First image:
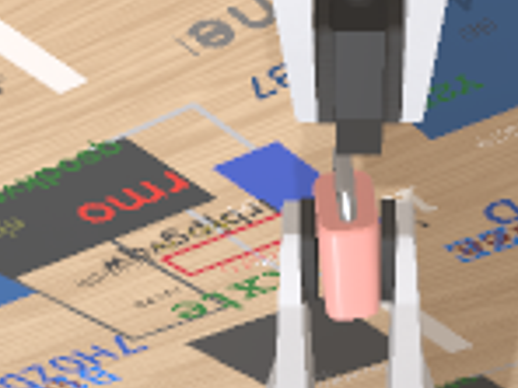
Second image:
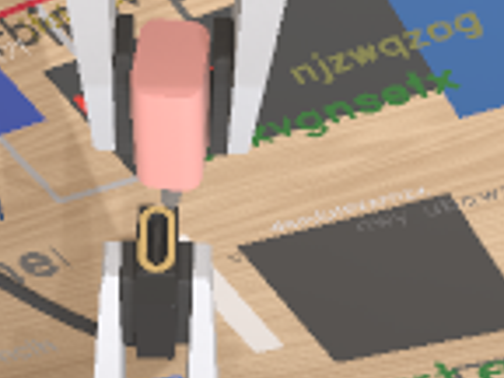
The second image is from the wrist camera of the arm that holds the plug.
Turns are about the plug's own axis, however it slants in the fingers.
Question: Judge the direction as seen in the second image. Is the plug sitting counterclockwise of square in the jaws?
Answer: No
